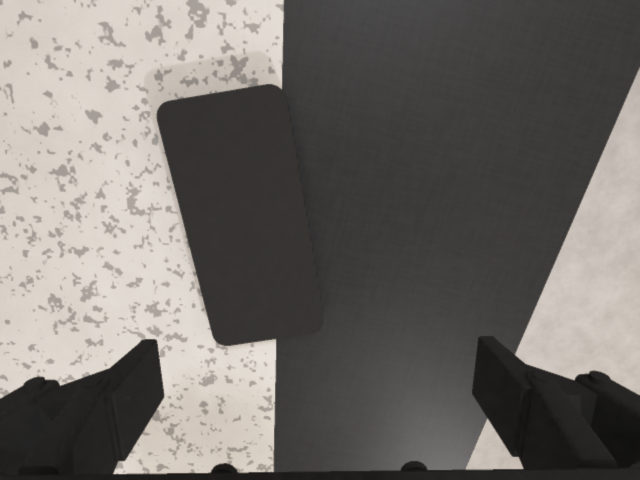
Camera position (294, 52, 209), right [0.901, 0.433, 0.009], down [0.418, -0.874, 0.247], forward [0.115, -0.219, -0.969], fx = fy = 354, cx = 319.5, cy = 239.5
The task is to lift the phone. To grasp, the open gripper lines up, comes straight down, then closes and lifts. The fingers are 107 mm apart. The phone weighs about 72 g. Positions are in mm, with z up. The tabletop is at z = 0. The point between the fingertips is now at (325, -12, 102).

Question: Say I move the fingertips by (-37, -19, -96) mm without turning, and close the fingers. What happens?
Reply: It's held firmly, and lifts cleanly.

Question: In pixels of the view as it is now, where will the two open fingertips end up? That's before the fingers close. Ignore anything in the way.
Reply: (160, 275) and (337, 273)

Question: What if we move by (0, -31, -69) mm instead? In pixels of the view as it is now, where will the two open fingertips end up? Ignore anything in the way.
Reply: (196, 338) and (391, 336)
